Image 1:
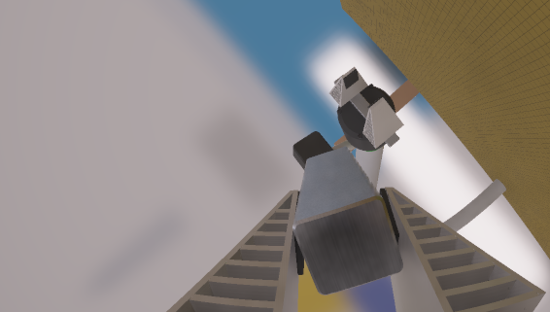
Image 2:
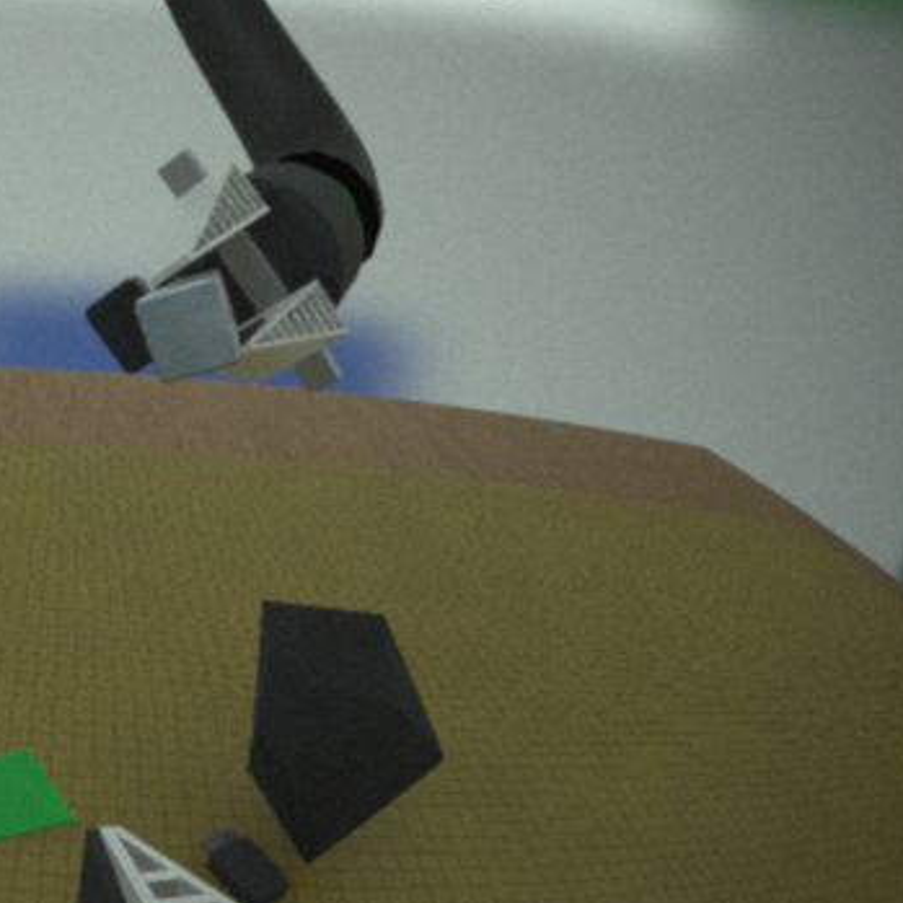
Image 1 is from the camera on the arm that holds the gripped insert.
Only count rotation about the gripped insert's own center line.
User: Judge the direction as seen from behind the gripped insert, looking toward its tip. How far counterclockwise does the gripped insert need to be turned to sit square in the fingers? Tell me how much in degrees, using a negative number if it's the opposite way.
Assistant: -17
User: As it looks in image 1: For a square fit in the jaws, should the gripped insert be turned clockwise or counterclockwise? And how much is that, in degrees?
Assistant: clockwise, 17°
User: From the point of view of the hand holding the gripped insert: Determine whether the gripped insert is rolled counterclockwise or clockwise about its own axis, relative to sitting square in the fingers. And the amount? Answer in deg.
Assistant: counterclockwise, 17°
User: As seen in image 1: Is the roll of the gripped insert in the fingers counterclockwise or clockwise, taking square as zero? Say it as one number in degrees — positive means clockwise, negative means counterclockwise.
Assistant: -17
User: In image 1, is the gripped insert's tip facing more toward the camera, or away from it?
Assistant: away
